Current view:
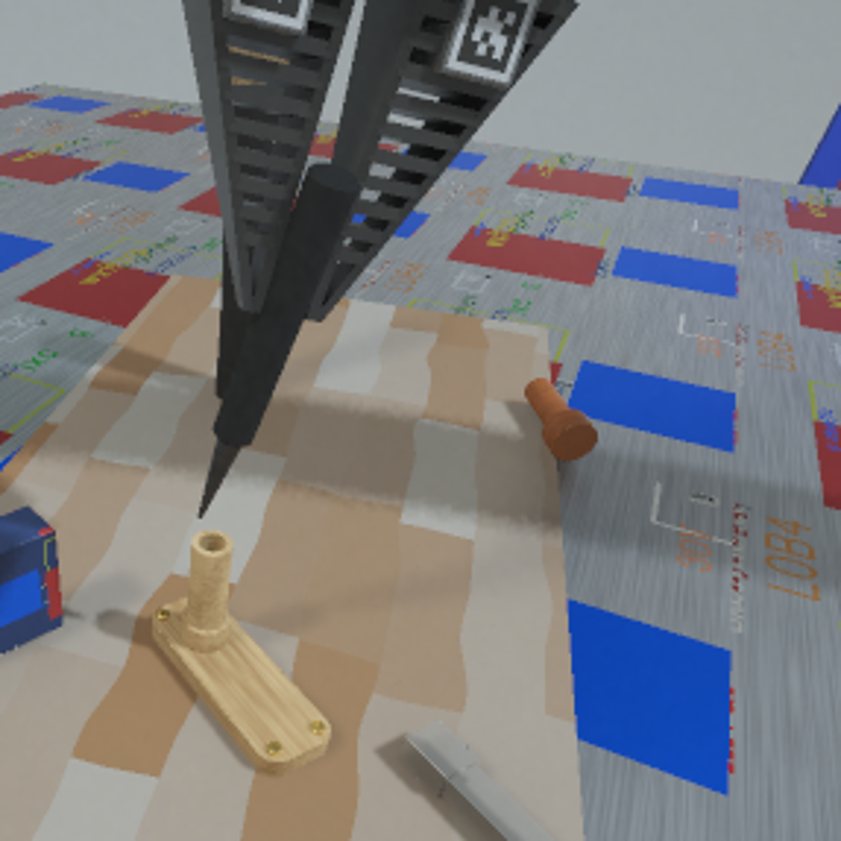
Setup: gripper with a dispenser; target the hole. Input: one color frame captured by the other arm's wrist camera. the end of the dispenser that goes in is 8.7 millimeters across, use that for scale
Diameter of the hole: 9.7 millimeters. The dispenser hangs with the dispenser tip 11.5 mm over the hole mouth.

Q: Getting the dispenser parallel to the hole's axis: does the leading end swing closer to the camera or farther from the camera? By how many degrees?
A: 6.1° closer

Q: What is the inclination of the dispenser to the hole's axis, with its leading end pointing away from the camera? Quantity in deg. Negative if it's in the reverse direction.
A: 6.1

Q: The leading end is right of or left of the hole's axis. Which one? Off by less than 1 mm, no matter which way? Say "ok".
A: Left

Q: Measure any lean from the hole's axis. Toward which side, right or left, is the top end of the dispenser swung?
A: right

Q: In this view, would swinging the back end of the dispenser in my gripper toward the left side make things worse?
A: No

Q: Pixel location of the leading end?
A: [200, 516]

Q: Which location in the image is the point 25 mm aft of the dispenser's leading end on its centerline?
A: [222, 459]

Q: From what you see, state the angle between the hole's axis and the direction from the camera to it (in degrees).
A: 51.7

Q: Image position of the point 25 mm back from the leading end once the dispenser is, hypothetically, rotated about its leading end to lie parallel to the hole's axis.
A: [204, 451]

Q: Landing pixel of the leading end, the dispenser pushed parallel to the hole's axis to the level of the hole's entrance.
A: [198, 544]
